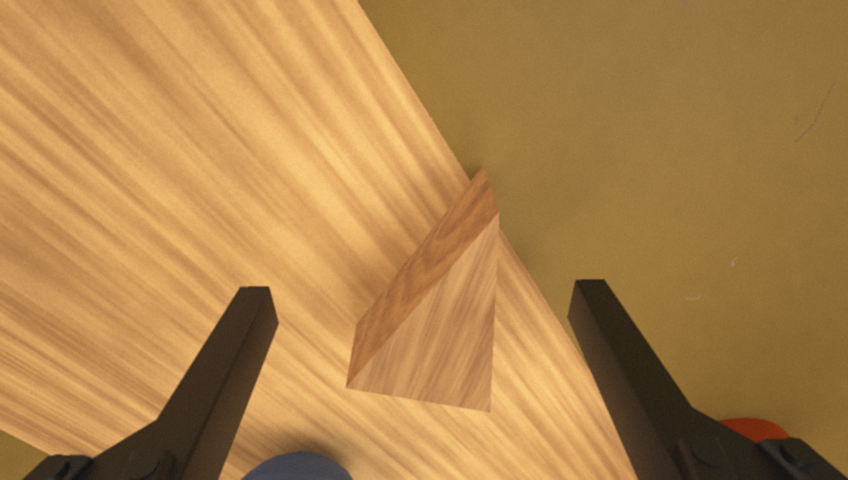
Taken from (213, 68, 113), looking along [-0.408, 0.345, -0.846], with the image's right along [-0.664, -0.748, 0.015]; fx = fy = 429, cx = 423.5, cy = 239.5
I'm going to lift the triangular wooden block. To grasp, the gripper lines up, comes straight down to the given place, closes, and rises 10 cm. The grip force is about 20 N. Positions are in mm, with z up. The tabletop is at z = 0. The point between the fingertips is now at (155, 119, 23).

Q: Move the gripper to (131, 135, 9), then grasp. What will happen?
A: It's held firmly, and lifts cleanly.

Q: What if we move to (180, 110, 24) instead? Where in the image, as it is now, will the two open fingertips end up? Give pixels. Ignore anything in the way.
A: (211, 232) and (550, 225)
